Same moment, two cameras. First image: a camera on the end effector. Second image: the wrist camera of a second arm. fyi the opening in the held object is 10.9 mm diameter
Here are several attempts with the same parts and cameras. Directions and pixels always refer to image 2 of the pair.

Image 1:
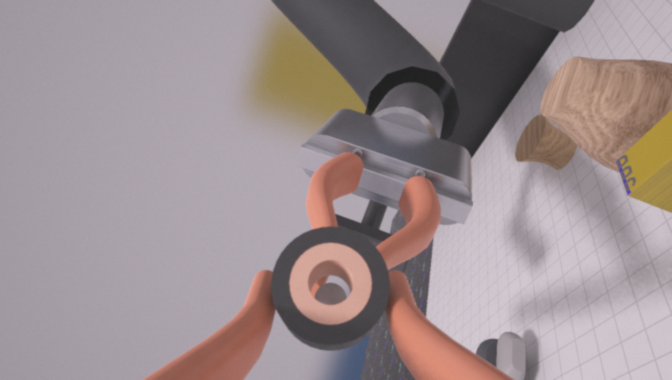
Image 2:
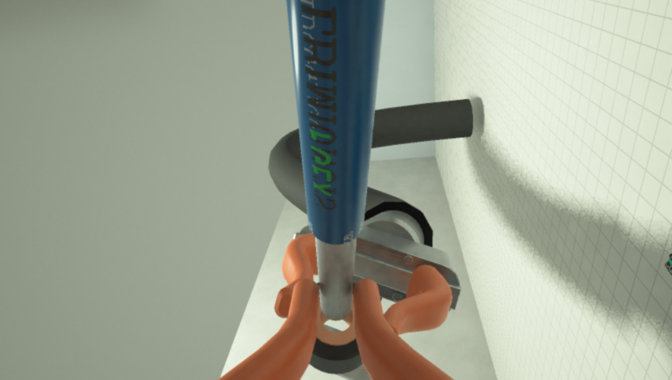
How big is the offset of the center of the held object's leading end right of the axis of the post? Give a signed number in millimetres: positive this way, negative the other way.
0
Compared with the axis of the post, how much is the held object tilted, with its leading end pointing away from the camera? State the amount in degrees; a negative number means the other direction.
3
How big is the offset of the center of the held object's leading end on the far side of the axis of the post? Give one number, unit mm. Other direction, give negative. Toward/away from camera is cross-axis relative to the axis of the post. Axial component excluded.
1
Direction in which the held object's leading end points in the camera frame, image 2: [0.02, -0.63, -0.77]

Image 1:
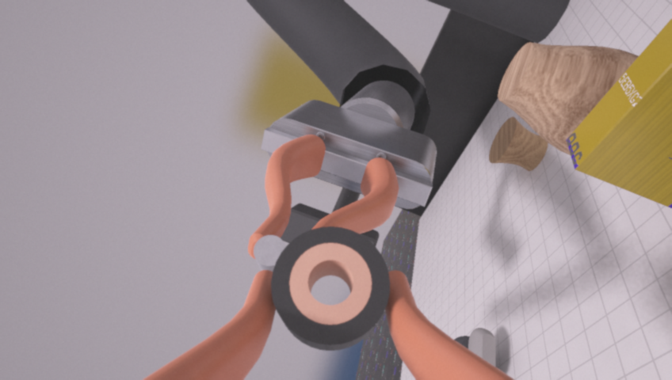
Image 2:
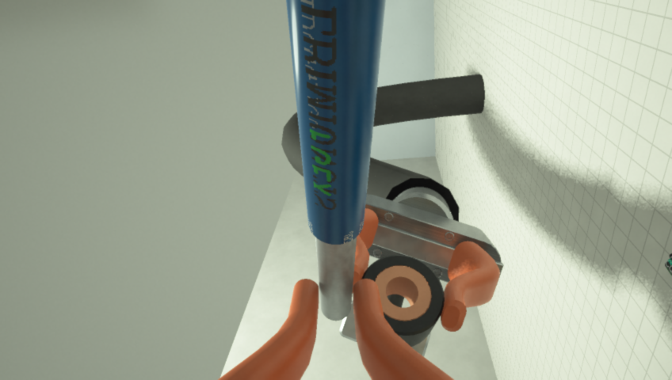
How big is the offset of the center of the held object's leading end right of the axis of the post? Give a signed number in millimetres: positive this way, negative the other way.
20
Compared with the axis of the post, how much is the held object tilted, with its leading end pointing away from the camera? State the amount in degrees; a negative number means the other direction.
0
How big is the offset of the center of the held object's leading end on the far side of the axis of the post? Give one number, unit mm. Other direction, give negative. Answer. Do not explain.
11
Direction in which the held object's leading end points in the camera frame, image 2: [0.02, -0.59, -0.81]

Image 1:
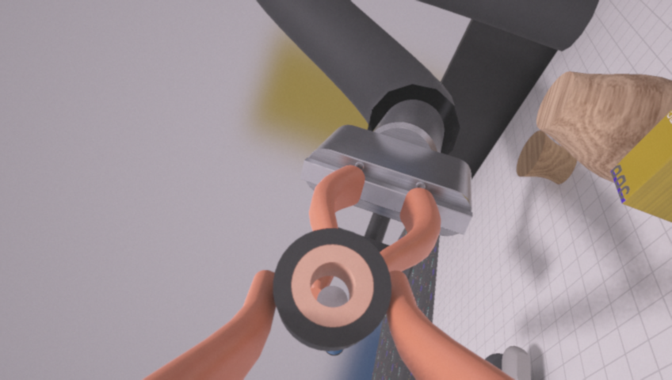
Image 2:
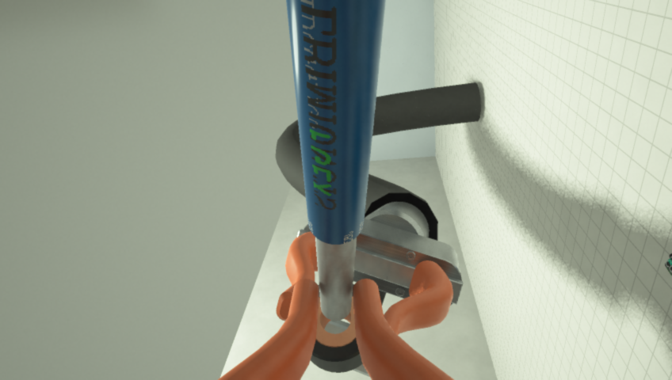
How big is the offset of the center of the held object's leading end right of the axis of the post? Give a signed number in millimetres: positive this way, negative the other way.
0
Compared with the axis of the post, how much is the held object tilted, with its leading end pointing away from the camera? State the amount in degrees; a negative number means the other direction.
0
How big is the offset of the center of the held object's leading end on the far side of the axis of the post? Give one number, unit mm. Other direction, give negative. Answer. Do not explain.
2
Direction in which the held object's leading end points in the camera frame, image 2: [-0.08, -0.60, -0.80]
